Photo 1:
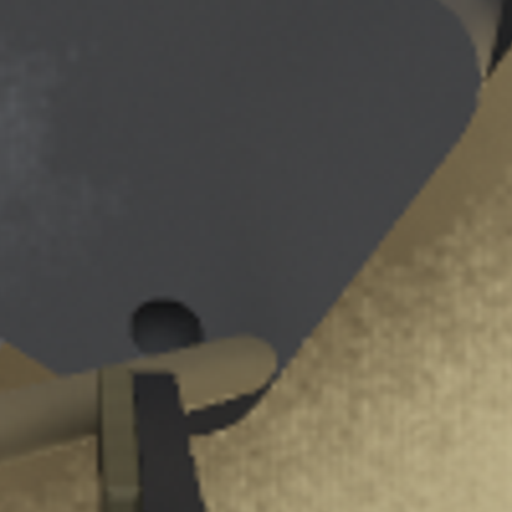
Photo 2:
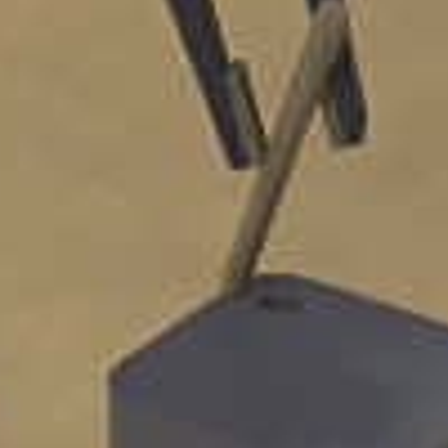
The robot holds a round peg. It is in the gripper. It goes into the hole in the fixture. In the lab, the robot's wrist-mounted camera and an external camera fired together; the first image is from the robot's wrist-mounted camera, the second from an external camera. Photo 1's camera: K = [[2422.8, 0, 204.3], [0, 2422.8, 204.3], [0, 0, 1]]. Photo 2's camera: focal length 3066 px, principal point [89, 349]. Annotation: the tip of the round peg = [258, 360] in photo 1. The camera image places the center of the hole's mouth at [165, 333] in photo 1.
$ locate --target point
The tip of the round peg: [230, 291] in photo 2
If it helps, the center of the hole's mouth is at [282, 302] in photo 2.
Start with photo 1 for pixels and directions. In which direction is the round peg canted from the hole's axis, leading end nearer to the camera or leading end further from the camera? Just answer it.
further

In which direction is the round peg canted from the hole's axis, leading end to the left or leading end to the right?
right

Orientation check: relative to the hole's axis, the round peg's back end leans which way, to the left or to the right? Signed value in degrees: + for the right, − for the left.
-20.5
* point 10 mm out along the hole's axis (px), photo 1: [137, 396]
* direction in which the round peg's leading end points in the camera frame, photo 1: [0.42, -0.05, 0.90]
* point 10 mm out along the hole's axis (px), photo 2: [282, 243]
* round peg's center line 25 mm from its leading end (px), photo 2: [270, 184]
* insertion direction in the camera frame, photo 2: [0.02, 0.87, 0.50]
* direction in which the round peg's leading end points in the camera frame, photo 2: [-0.19, 0.60, 0.78]
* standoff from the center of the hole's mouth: 1.2 mm
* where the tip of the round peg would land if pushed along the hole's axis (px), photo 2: [230, 298]
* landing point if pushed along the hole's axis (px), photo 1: [261, 352]

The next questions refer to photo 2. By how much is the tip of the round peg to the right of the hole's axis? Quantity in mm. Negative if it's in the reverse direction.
-7.7

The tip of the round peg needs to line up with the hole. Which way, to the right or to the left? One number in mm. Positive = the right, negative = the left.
7.7
